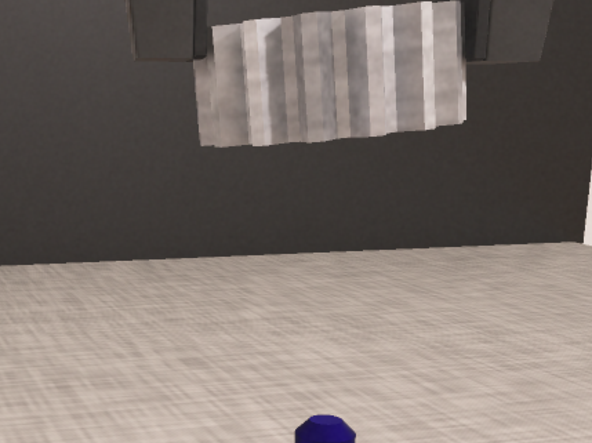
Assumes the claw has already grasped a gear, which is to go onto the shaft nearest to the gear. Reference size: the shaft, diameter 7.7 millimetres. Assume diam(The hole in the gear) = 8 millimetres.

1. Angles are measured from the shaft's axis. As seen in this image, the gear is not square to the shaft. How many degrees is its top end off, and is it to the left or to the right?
5.9 degrees, to the left
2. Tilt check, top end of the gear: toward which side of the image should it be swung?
Right
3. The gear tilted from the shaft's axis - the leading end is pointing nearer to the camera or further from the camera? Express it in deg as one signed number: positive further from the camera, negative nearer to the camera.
+1.2
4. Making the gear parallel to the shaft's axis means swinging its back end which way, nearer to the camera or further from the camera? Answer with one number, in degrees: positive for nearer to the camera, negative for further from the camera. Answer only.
-1.2
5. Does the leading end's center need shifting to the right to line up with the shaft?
yes
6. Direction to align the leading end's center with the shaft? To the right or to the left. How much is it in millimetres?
right, 1 mm
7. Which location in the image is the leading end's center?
[330, 132]
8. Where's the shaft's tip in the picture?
[325, 419]
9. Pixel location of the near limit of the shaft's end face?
[325, 424]
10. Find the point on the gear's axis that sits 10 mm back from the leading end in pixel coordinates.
[325, 44]
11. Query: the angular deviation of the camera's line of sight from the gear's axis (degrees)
86.7 degrees
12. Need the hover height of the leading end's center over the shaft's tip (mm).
36 mm
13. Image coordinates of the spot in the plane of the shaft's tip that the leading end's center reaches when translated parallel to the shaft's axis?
[316, 419]
